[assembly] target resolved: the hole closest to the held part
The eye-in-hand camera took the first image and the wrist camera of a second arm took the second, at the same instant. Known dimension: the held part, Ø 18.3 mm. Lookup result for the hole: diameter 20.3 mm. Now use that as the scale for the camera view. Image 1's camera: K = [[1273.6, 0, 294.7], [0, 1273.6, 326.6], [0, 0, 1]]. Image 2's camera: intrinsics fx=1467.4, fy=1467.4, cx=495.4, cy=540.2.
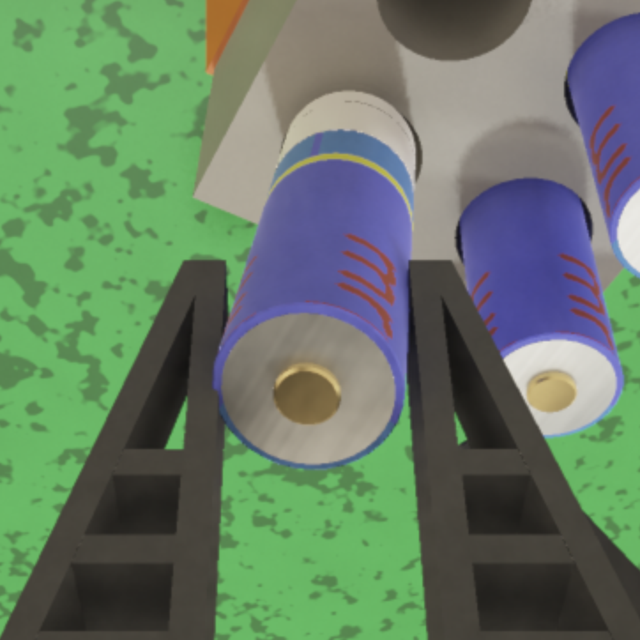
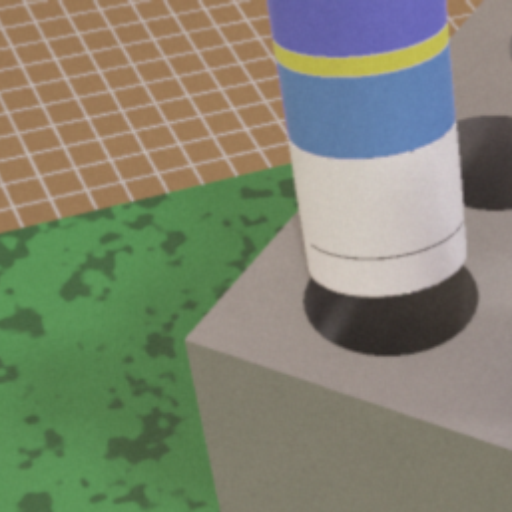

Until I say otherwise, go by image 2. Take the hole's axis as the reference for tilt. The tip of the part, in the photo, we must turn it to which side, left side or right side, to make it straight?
left

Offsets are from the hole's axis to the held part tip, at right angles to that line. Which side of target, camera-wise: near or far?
Far.

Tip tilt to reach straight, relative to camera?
12° away from the camera.

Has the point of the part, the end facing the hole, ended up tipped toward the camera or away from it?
Toward the camera

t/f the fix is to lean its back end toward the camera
true
